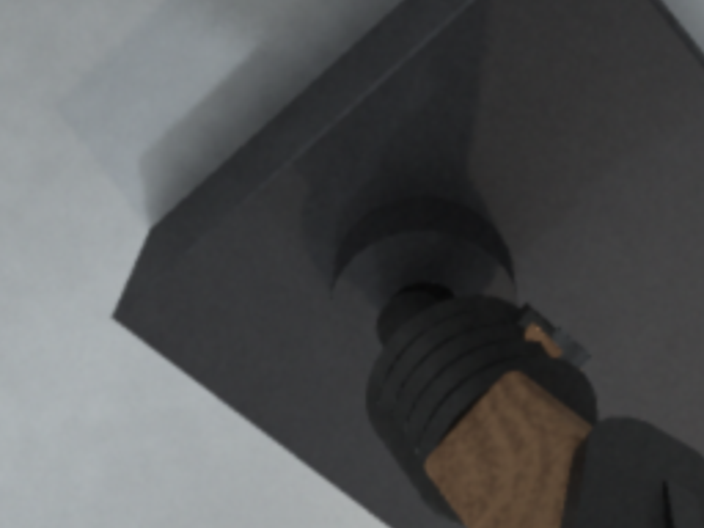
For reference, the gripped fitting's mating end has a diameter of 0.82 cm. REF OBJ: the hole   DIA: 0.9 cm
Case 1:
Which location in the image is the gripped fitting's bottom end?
[407, 320]

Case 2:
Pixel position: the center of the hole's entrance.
[425, 315]

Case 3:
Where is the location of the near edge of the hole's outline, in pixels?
[425, 282]

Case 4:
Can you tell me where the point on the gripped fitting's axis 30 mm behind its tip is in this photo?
[528, 465]

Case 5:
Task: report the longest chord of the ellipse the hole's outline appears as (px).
76 px

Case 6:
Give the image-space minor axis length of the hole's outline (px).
65 px

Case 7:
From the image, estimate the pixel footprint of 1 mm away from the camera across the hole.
7.3

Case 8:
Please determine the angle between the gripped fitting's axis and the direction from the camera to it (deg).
39 deg

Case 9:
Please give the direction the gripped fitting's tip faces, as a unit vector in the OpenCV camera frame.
[-0.54, -0.50, 0.68]

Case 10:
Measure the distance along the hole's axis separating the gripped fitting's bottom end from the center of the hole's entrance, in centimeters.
0.33 cm

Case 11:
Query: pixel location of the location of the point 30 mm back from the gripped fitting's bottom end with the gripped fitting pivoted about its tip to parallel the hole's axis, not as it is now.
[406, 474]

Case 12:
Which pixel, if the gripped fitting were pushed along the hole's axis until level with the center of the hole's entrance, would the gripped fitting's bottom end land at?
[407, 306]

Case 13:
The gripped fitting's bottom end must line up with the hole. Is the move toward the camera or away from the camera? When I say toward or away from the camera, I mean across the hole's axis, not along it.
Away

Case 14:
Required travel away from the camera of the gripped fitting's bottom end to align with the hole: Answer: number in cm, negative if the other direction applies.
0.12

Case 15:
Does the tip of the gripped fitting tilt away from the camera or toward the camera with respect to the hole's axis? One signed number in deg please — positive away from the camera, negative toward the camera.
-2

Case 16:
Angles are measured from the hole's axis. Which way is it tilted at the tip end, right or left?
left

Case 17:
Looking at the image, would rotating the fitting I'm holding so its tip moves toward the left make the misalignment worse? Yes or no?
Yes
